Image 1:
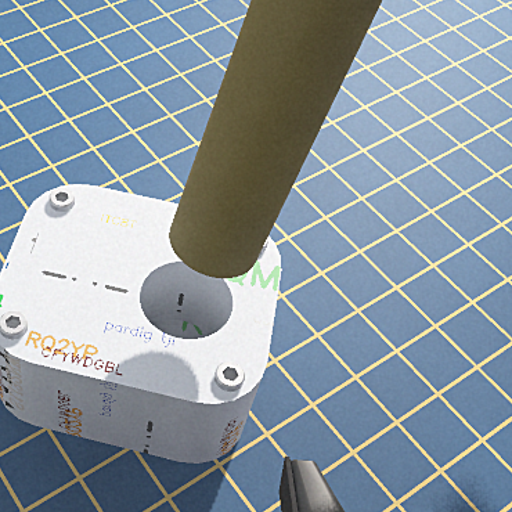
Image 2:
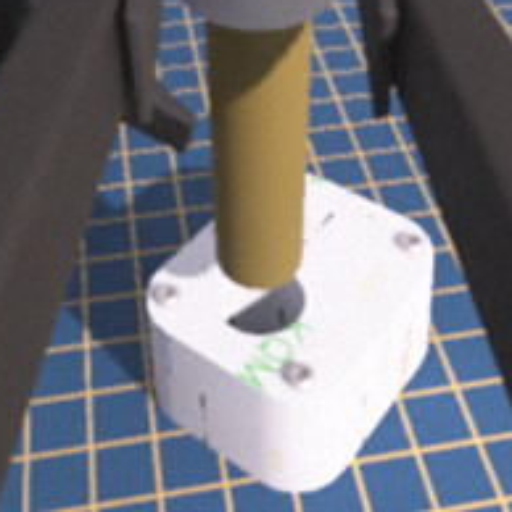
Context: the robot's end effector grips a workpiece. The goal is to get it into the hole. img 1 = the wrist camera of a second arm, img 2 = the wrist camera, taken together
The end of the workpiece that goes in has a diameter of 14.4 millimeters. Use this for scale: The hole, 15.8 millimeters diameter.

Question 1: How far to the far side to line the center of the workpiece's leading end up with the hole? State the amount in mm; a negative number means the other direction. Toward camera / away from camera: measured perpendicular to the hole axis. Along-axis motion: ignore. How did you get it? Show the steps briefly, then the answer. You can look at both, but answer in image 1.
Image 1: tip at (213, 242), hole at (186, 298)
Image 2: tip at (259, 251), hole at (260, 298)
Let g be the gap along the axis, d the offset away from image 1's camera, and s the offset to the right in image 1
s ≈ 2.5 mm
In image 1 it looks 9.4 mm out along the axis: 0.57 g + 0.82 d - 0.01 s = 9.4
In image 2 it looks 7.2 mm out along the axis: 0.68 g - 0.44 d - 0.59 s = 7.2
Solving: g = 13.9 mm, d = 1.8 mm
Answer: -1.8

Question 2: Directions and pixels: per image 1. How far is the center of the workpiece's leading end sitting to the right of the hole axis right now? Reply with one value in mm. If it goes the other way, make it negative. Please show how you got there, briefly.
Tip at (213, 242), hole at (186, 298)
Gap along the axis ≈ 13.8 mm
Pushed straight in, it lands at (202, 293)
Its miss has a component of 14.7 px right
Scale that way ≈ 5.96 px/mm
Offset = 14.7 / 5.96 = 2.5 mm
Answer: +2.5

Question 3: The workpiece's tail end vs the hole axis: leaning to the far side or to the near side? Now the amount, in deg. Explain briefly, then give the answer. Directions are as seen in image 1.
Tip at (213, 242)
30 mm back along its center line: (277, 90)
If it were straight, that would be at (244, 99)
The difference has a component of 16.9 px to the far side
At about 5.1 px/mm, that's 16.9 / 5.1 = 3.3 mm
Its tail end leans asin(3.3 / 30) = 6° that way, so its tip points to the near side
Answer: 6 deg to the far side

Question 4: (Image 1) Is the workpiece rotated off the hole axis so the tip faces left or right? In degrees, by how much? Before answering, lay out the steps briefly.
Tip at (213, 242)
30 mm back along its center line: (277, 90)
If it were straight, that would be at (244, 99)
The difference has a component of 30.4 px right
At about 7.76 px/mm, that's 30.4 / 7.76 = 3.9 mm
Its tail end leans asin(3.9 / 30) = 7° that way, so its tip points left
Answer: 7 deg left
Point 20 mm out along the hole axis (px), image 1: (200, 223)
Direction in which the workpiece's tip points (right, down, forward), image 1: [-0.20, 0.68, 0.71]
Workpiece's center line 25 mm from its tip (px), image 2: (258, 150)
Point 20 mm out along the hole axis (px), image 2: (258, 209)
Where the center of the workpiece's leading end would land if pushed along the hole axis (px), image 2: (260, 312)
